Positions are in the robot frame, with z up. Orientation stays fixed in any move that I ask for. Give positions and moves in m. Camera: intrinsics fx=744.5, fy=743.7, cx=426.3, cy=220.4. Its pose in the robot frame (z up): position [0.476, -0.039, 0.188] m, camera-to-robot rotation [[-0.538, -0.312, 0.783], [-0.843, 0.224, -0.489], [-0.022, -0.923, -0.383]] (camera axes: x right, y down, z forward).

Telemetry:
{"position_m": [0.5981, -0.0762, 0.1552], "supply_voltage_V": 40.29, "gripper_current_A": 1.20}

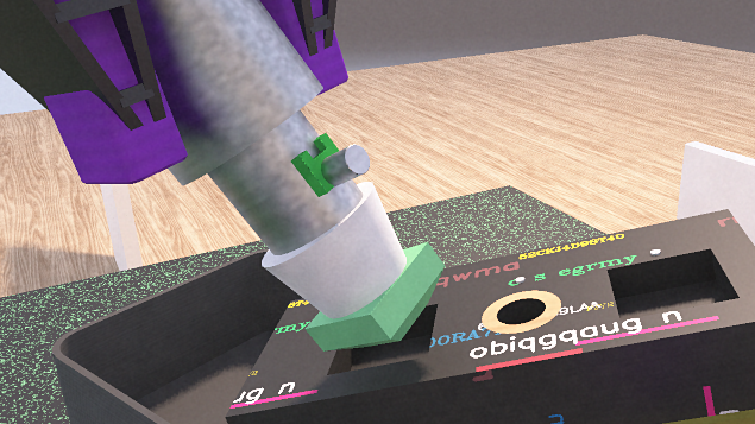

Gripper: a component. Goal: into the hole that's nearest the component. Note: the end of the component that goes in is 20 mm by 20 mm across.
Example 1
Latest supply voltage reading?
40.29 V

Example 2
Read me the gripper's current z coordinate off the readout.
0.1552
